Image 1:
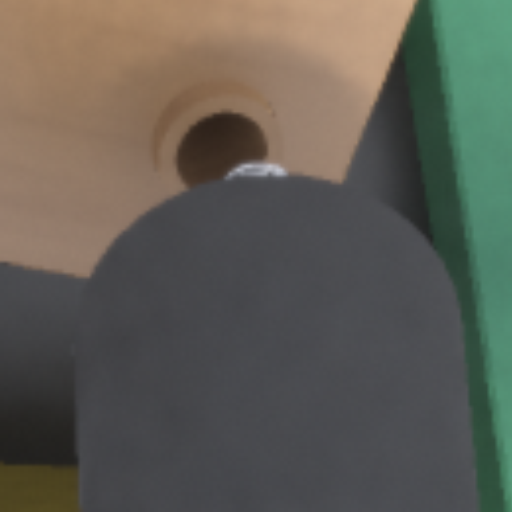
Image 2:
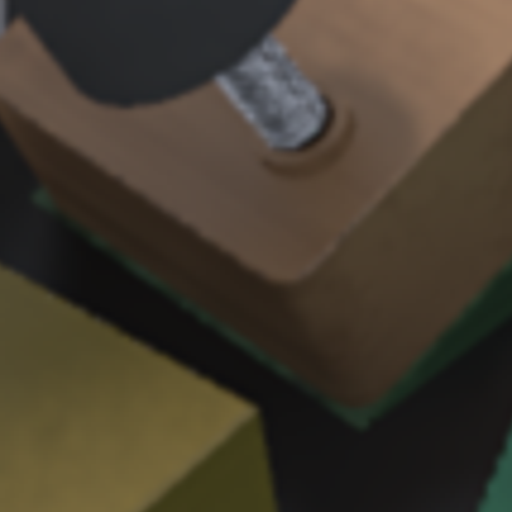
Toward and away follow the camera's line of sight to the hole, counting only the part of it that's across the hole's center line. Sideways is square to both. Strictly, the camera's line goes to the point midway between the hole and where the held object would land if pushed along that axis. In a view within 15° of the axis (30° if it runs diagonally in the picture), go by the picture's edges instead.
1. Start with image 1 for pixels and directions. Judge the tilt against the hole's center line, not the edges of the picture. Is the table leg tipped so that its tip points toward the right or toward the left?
Its tip points toward the right.
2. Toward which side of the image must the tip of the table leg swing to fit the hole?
Left
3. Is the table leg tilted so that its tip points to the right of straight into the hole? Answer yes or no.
yes
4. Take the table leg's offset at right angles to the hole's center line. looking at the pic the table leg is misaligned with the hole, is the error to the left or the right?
to the right
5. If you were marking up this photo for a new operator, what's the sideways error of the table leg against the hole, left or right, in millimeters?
Right, 1 mm
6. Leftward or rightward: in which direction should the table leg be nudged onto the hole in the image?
Leftward
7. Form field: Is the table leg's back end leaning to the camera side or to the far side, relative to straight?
The back end leans 5.1° to the camera side.
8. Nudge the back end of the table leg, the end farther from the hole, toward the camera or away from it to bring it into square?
Away from it
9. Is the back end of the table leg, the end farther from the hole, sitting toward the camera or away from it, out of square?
Toward the camera
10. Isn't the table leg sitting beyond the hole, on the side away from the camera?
Yes
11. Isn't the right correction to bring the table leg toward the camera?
Yes
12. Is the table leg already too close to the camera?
No
